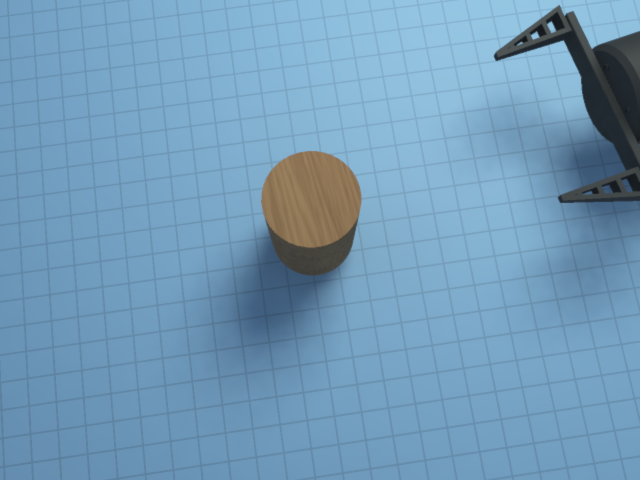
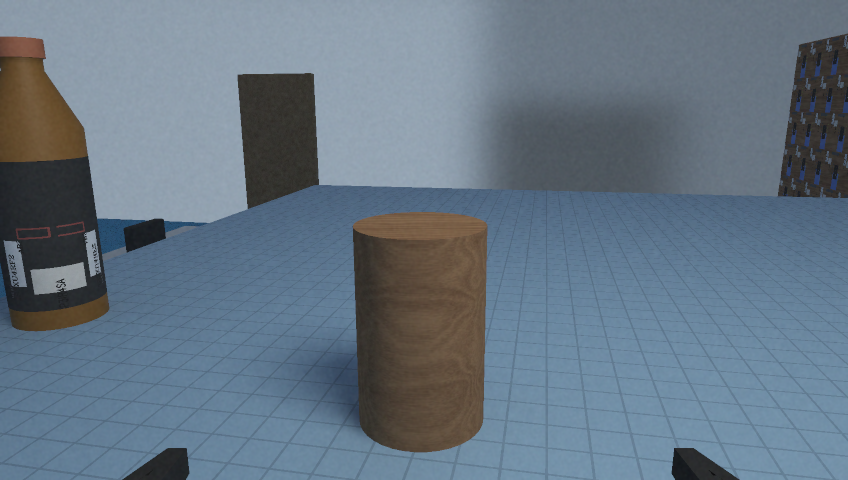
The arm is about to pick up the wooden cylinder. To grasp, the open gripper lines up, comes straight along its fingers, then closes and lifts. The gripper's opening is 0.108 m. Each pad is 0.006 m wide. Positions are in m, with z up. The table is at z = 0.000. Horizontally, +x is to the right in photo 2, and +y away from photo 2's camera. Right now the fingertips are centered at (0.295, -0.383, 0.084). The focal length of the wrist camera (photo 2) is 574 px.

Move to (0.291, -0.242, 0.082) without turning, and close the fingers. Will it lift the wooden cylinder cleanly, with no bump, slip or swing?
No.

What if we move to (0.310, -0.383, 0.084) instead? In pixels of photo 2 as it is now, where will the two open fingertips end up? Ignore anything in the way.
(257, 458) and (743, 458)

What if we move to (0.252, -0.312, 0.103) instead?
(140, 281) and (462, 280)

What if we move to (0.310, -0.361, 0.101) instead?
(274, 347) and (703, 346)
